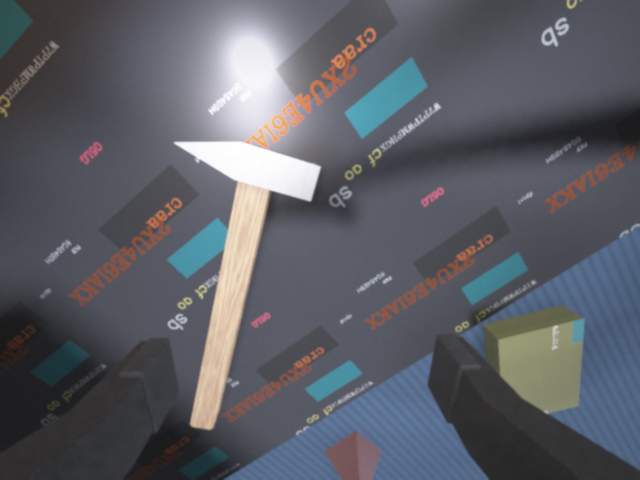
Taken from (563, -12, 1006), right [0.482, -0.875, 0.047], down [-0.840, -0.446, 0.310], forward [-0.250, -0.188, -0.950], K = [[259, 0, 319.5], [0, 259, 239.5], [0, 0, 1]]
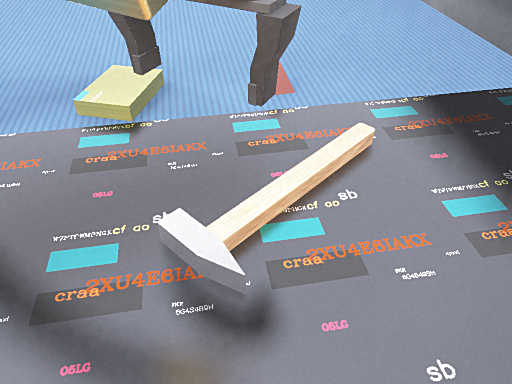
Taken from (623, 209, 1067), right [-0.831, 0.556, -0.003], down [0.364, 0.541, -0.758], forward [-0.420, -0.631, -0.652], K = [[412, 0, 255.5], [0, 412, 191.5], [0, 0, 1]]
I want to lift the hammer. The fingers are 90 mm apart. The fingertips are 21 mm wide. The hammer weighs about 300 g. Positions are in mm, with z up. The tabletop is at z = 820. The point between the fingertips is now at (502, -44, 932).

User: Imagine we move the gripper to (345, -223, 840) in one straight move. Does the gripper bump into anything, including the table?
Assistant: Yes.

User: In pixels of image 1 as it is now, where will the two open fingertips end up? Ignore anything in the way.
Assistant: (348, 474) and (439, 470)

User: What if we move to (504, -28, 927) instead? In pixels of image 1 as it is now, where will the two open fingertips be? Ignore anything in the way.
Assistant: (139, 334) and (393, 330)

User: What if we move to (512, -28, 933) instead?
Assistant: (133, 327) and (411, 324)

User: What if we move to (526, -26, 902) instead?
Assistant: (186, 252) and (397, 252)

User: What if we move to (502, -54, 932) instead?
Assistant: (203, 375) and (452, 370)
